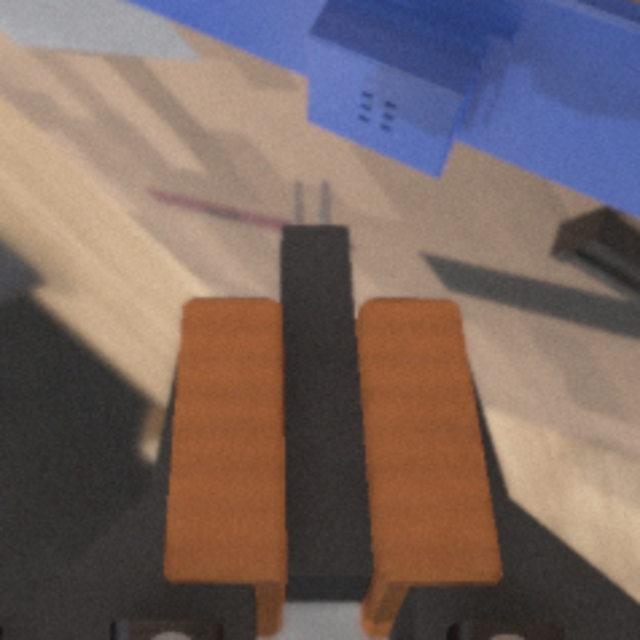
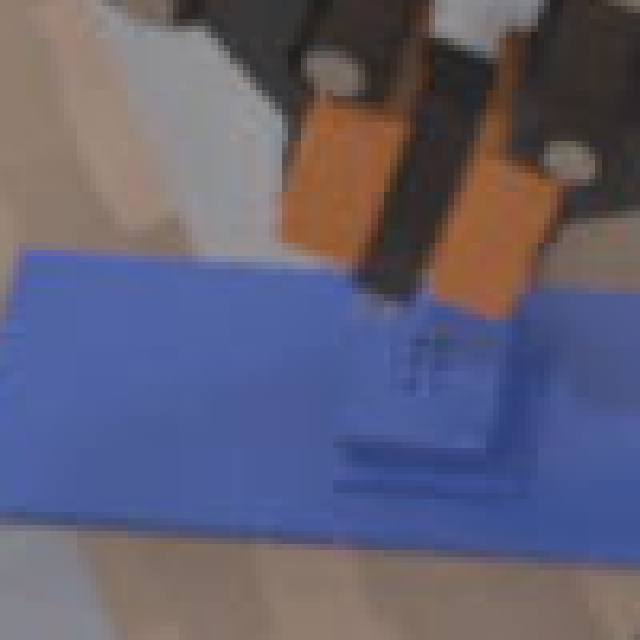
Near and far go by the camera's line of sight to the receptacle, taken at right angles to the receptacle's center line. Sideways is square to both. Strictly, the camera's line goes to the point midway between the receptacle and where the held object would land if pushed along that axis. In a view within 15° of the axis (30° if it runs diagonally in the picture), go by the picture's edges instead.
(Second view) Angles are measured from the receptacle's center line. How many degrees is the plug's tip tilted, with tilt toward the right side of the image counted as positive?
-29°
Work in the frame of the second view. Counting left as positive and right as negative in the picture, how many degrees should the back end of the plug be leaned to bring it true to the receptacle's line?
29°
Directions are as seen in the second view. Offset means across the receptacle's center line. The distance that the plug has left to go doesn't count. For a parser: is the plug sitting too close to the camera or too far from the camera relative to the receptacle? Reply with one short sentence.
It is too far from the camera.
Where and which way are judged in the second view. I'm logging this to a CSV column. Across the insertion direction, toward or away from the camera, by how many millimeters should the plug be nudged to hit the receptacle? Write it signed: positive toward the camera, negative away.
1
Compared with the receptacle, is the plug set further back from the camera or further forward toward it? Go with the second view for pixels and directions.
Further back
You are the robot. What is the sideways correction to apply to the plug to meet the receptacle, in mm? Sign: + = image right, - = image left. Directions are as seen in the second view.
+2 mm
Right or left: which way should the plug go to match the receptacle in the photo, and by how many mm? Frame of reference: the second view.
Right, 2 mm
